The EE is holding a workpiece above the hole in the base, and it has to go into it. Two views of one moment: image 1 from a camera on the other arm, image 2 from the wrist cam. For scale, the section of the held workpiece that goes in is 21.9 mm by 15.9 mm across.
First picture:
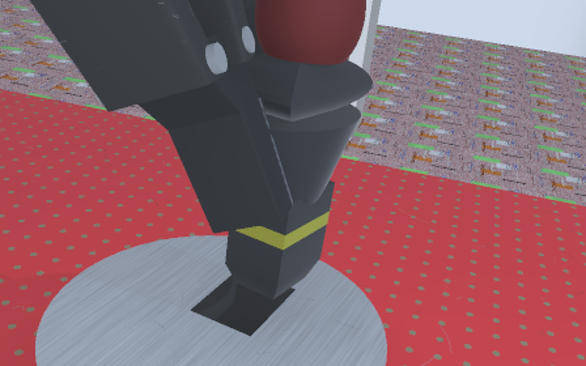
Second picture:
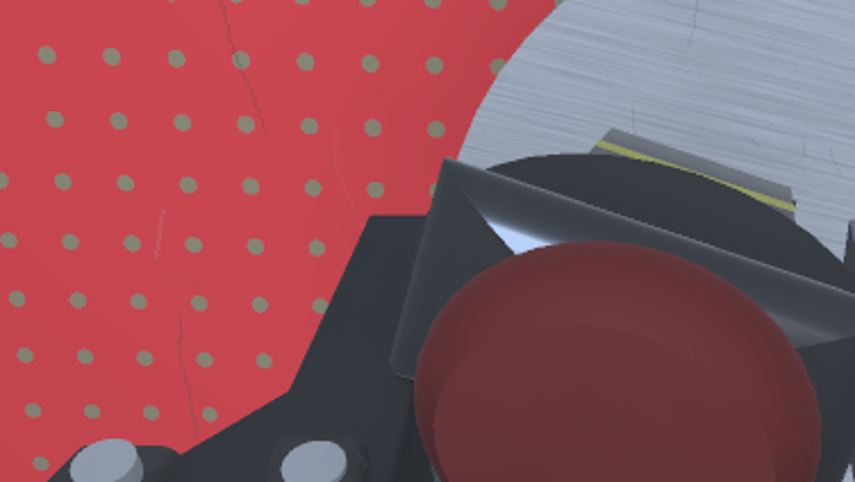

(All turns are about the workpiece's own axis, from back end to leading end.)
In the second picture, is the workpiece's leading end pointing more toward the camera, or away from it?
Away
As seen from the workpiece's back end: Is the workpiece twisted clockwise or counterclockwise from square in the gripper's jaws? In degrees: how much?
Clockwise, 17°
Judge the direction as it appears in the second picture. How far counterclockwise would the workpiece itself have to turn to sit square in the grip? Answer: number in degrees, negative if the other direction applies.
17
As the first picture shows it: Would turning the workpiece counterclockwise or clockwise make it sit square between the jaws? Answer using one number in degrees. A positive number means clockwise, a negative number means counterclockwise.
-17
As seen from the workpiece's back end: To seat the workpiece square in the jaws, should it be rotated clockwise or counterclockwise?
Counterclockwise
